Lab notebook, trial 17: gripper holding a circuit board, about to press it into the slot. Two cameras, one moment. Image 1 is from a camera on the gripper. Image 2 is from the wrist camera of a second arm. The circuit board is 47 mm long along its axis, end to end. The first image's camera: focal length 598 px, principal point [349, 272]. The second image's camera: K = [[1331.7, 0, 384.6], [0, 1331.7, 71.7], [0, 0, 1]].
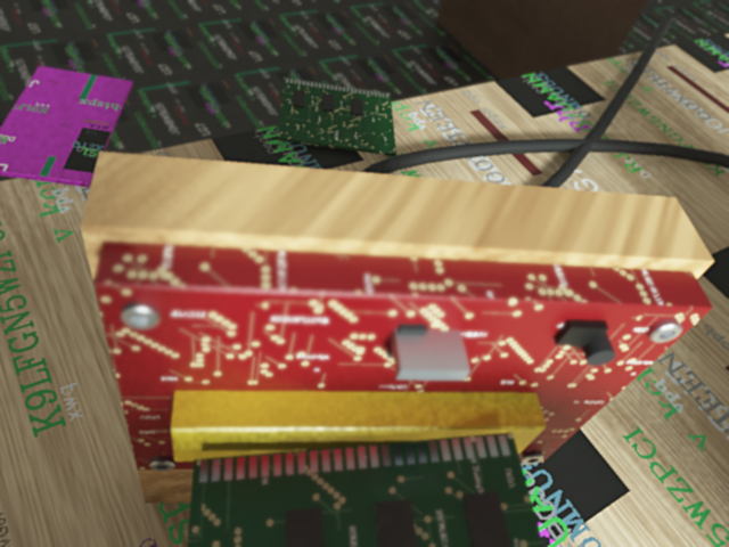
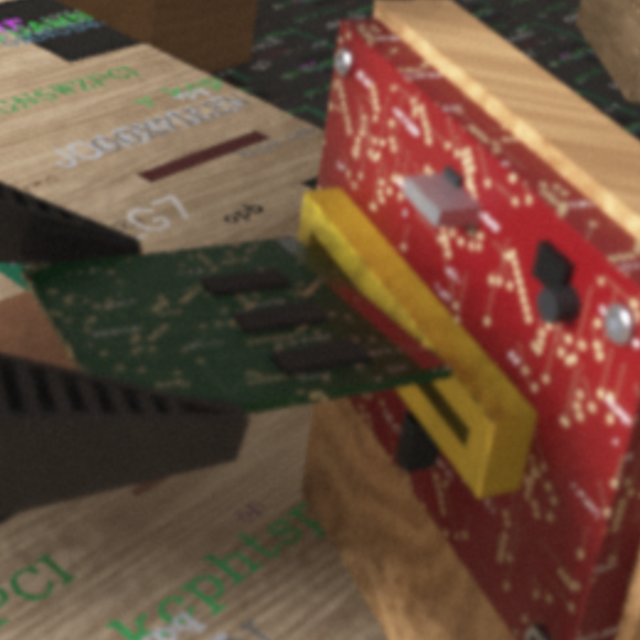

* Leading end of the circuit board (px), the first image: [355, 447]
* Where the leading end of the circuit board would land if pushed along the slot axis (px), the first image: [354, 435]
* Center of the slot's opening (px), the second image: [380, 327]
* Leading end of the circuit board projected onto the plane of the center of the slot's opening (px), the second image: [377, 297]
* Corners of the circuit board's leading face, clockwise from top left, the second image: [297, 237], [450, 365], [449, 376], [297, 246]
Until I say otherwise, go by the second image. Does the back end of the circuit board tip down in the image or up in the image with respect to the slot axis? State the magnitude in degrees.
0 degrees
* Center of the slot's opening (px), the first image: [363, 444]
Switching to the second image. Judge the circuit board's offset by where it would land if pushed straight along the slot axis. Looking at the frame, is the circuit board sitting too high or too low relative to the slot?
Too high
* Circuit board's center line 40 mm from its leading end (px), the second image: [112, 335]
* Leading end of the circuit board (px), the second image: [365, 299]
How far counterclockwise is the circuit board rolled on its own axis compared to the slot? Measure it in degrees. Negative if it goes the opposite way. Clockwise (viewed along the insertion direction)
10
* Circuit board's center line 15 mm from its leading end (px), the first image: [364, 540]
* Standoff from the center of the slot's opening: 2 mm
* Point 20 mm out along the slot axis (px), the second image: [260, 346]
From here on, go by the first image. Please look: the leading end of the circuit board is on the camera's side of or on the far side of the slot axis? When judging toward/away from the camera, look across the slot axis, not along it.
Camera's side
